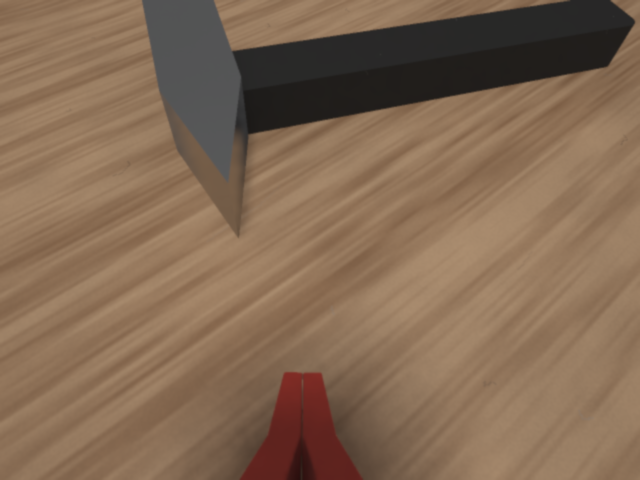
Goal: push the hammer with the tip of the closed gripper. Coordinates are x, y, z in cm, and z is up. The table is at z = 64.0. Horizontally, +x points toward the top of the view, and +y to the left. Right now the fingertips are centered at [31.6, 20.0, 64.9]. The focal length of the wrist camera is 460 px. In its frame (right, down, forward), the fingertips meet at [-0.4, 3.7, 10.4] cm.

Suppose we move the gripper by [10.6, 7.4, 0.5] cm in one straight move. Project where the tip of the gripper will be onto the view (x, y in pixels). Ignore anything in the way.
[94, 81]

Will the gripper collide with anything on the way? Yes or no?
No

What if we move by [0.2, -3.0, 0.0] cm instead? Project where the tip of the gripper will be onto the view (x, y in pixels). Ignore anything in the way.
[432, 397]

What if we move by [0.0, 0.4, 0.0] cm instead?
[286, 404]
